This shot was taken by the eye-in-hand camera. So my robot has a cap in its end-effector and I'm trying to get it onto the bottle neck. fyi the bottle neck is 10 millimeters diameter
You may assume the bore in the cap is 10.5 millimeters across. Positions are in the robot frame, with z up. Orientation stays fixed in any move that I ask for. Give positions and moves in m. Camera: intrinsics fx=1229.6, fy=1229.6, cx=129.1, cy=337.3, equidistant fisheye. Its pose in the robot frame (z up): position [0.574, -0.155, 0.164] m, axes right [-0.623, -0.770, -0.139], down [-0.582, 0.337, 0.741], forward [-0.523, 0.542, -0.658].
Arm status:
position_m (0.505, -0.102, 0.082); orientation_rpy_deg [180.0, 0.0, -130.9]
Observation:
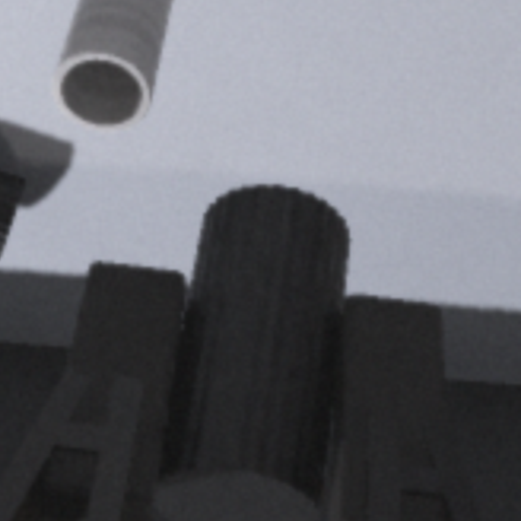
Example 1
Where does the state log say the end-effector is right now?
(0.505, -0.102, 0.082)
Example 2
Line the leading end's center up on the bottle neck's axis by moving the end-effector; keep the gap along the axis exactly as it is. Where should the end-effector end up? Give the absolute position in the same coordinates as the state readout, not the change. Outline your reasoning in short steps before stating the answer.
Now at (0.505, -0.102, 0.082)
Move by (0.022, 0.006, 0.000)
x: 0.505 + 0.022 = 0.527
y: -0.102 + 0.006 = -0.096
z: 0.082 + 0.000 = 0.082
=> (0.527, -0.096, 0.082)
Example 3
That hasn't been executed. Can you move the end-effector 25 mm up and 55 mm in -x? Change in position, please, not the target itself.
(-0.055, 0.000, 0.025)
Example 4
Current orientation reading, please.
[180.0, 0.0, -130.9]
